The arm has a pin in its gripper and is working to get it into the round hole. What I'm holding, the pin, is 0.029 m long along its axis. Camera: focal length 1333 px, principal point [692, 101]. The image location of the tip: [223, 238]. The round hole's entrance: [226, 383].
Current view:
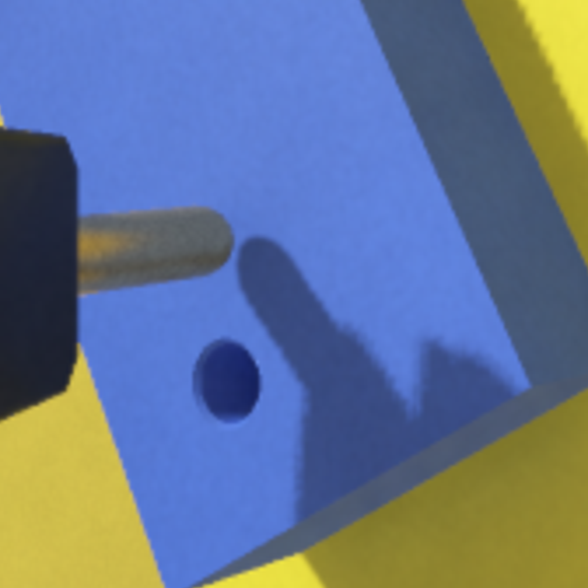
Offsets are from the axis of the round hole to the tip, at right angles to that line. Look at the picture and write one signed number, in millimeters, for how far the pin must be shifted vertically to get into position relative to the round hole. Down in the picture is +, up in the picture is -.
+10.3 mm

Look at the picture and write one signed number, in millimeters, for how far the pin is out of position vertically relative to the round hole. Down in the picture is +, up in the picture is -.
-10.3 mm

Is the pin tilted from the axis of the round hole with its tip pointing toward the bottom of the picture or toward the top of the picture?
up

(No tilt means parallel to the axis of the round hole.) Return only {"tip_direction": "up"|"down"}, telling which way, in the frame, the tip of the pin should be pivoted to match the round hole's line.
{"tip_direction": "down"}

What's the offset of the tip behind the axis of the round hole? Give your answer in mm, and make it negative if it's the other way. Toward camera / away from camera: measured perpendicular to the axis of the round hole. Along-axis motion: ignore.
-2.1

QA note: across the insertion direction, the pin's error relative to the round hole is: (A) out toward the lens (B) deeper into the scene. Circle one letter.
A

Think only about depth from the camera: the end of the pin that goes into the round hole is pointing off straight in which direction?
Toward the camera

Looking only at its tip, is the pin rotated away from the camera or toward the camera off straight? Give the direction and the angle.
Toward the camera, 3°
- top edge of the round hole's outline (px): [223, 343]
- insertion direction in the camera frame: [0.43, 0.06, 0.90]
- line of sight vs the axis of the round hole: 45 degrees
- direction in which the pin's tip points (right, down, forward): [0.47, 0.00, 0.88]
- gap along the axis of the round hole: 1.6 mm
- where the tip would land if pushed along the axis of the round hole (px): [239, 237]
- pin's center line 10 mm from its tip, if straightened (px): [108, 242]
